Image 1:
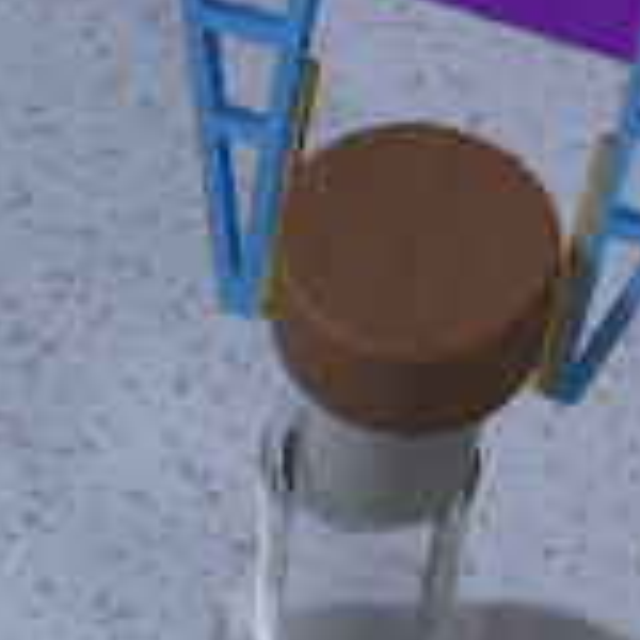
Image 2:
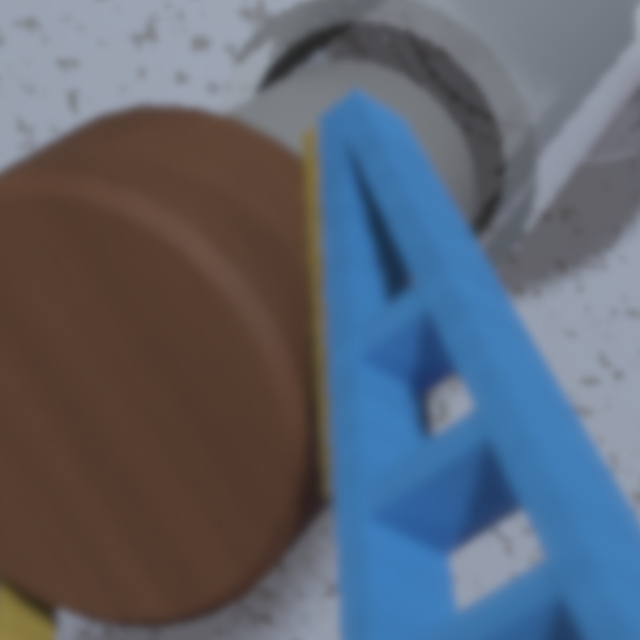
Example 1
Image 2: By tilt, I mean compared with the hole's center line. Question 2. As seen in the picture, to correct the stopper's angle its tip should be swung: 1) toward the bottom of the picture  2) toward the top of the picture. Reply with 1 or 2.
2

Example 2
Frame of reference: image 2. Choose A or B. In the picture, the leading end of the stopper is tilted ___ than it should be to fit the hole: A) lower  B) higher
A

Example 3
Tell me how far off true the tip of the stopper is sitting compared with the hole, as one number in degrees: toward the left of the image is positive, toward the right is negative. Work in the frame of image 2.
-1.7°

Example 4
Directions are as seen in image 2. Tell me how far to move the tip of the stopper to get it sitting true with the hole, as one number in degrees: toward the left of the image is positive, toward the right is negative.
1.7°

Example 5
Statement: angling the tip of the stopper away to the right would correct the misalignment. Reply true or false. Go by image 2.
false

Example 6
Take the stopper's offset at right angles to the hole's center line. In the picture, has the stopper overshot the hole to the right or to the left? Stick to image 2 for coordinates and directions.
It has overshot to the left.

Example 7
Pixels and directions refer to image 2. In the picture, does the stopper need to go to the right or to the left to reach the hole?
It needs to go to the right.

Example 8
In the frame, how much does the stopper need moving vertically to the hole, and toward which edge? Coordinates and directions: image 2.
2.3 mm, toward the top edge

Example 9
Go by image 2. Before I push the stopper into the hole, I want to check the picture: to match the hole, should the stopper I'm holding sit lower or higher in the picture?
higher

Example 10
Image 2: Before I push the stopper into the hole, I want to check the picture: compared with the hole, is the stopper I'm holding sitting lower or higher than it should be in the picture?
lower
